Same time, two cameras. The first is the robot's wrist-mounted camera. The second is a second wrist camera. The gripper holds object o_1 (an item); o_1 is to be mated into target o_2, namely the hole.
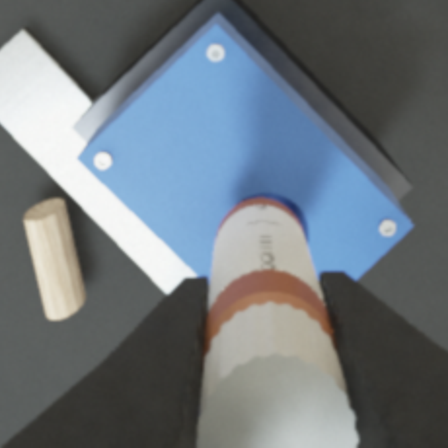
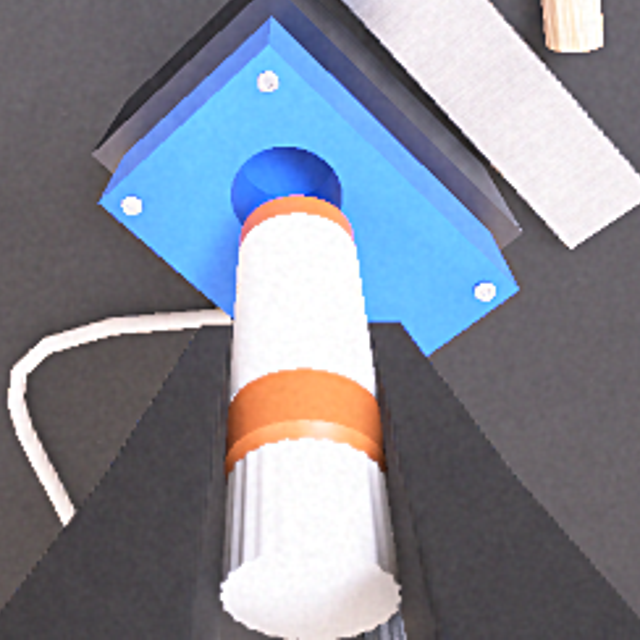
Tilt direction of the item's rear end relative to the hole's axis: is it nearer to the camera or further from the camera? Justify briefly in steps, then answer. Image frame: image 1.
Leading end at (259, 241)
50 mm back along its center line: (272, 388)
If it were straight, that would be at (280, 446)
The difference has a component of 52.6 px nearer to the camera
At about 6.03 px/mm, that's 52.6 / 6.03 = 8.7 mm
Its rear end leans asin(8.7 / 50) = 10° that way, so its leading end points further from the camera
=> nearer
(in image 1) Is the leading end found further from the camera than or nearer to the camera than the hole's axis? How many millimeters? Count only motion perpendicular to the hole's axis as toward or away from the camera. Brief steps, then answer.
Image 1: leading end at (259, 241), hole at (265, 235)
Image 2: leading end at (296, 232), hole at (286, 197)
Let g be the gap along the axis, d the offset away from image 1's camera, and s the offset to the right in image 1
s ≈ -1.7 mm
In image 1 it looks 1.2 mm out along the axis: 0.55 g + 0.84 d + 0.01 s = 1.2
In image 2 it looks 6.9 mm out along the axis: 0.53 g - 0.84 d + 0.12 s = 6.9
Solving: g = 7.7 mm, d = -3.6 mm
=> nearer, 3.6 mm
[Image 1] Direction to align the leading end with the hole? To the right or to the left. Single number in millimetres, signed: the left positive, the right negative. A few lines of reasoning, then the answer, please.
Leading end at (259, 241), hole at (265, 235)
Gap along the axis ≈ 7.7 mm
Pushed straight in, it lands at (257, 223)
Its miss has a component of 6.3 px to the left
Scale that way ≈ 3.59 px/mm
Offset = 6.3 / 3.59 = 1.8 mm
=> -1.8
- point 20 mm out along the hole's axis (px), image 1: (272, 288)
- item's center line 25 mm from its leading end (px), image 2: (300, 341)
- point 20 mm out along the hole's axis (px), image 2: (285, 256)
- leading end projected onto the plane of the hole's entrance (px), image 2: (296, 210)
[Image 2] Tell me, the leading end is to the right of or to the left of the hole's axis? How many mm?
right, 2.2 mm
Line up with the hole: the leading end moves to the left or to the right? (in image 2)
left
